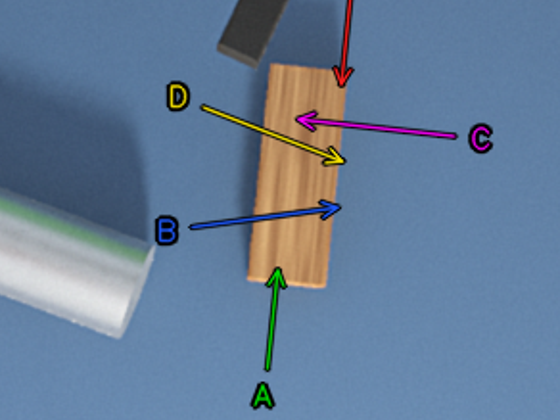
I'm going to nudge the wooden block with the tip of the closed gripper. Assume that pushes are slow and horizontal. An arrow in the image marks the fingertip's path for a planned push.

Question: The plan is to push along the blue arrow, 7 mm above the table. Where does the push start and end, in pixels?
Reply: From [191, 227] to [337, 207]

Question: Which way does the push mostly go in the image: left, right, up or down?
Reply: right

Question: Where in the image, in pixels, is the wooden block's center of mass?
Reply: [296, 177]

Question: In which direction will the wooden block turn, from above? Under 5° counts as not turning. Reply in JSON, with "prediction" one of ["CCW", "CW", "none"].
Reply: {"prediction": "CCW"}
